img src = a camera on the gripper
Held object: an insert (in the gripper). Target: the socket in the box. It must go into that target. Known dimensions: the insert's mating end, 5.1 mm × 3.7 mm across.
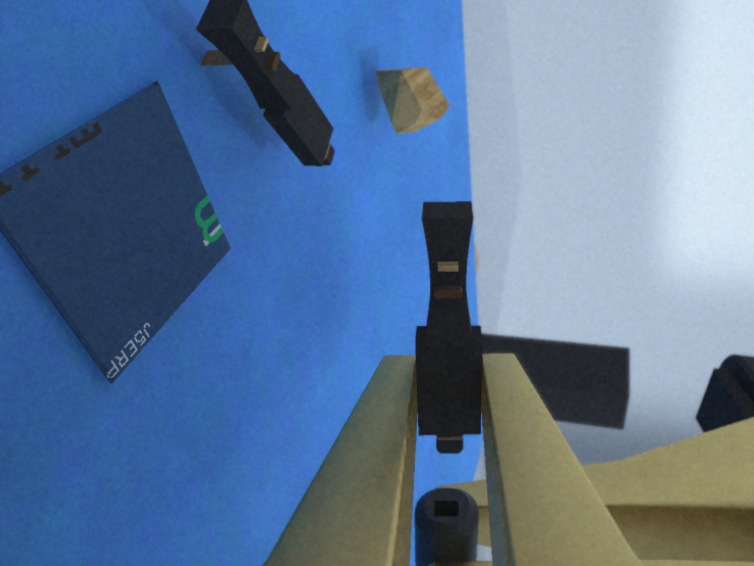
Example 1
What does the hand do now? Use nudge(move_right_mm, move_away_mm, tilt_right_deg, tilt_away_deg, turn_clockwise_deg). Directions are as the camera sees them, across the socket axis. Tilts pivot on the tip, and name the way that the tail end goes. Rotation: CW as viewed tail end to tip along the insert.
nudge(-0.6, 2.1, 1, 0, 1)

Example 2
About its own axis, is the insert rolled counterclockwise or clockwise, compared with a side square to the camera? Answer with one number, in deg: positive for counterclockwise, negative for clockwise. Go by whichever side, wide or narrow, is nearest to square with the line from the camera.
0
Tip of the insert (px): [449, 447]
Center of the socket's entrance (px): [445, 508]
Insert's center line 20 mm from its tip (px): [449, 360]
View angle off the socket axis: 41 degrees
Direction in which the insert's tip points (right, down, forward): [0.00, 0.93, 0.37]
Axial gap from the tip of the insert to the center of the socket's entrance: 18.3 mm
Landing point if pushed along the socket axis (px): [448, 517]
